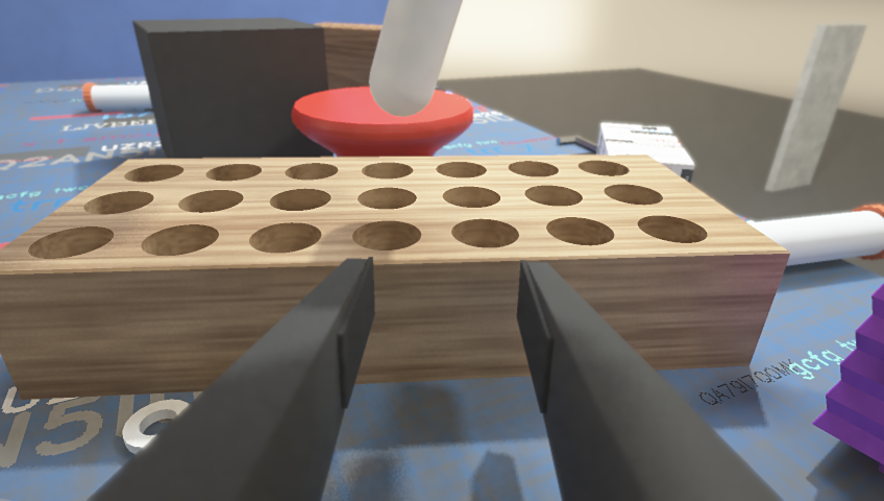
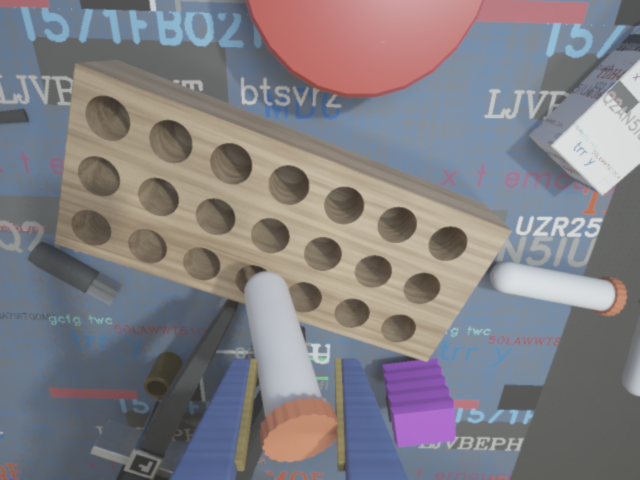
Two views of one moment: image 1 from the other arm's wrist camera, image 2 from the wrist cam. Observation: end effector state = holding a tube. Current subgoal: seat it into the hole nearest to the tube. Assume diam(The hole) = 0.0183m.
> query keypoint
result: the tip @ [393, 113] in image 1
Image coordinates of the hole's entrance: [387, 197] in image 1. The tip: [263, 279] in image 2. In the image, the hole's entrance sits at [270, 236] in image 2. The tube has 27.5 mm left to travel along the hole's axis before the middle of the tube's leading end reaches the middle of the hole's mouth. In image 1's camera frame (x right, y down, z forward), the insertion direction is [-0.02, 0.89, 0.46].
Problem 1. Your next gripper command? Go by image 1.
Tilt the tube's rear end 17° left and 2° away from the camera, pivoting on its tip. Shift the tube 0.0024 m left and 0.0070 m away from the camera. Then slide it straight in.
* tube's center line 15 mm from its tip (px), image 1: [409, 59]
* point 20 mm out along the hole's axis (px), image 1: [385, 134]
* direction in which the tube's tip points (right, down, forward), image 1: [-0.32, 0.84, 0.45]
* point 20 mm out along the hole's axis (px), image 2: [265, 255]
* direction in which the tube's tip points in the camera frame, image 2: [-0.25, -0.55, 0.79]
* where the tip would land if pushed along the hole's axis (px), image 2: [270, 250]
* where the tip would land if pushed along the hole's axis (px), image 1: [395, 206]
